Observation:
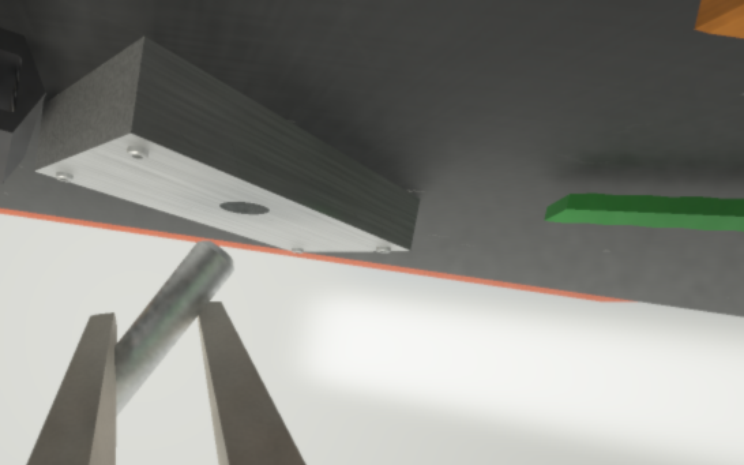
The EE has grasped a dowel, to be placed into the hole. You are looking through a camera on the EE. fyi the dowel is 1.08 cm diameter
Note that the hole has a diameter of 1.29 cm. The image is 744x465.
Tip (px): (220, 251)
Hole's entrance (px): (244, 208)
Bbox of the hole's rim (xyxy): [219, 201, 269, 214]
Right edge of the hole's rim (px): (269, 211)
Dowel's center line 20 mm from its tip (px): (165, 319)
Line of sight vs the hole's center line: 77°
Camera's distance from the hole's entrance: 12.3 cm
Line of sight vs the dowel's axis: 80°
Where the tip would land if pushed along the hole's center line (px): (229, 191)
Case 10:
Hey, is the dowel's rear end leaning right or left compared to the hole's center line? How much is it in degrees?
Left, 30°
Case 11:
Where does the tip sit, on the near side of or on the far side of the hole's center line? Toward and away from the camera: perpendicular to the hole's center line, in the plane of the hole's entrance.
Near side
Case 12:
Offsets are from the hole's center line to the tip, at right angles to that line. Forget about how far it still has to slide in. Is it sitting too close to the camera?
Yes
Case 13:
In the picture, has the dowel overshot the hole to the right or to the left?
It has overshot to the left.
